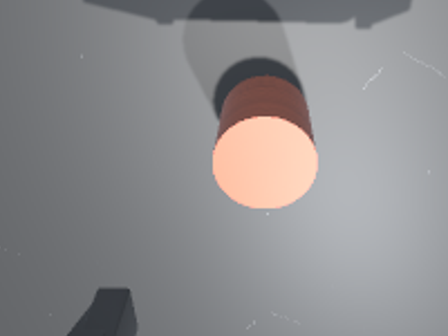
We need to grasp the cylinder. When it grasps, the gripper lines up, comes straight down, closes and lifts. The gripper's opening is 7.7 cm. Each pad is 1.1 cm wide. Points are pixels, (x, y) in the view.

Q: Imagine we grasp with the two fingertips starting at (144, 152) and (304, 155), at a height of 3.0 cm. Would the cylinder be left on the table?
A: Yes
